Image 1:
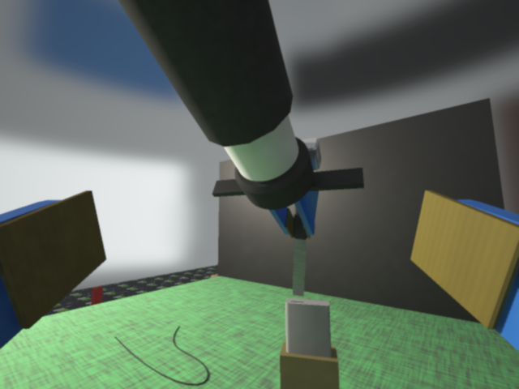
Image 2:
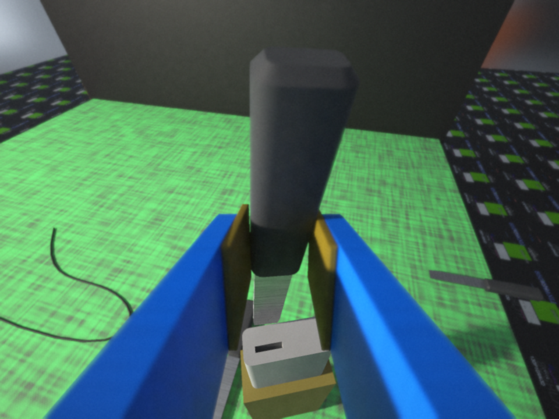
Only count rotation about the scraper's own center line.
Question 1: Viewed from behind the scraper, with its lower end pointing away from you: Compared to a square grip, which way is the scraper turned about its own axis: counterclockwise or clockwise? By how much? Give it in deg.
counterclockwise, 7°
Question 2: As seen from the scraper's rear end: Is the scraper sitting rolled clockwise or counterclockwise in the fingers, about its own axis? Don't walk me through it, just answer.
counterclockwise
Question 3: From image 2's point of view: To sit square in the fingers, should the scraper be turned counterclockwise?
no
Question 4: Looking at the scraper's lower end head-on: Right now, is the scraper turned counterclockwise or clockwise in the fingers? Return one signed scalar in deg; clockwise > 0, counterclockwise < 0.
7
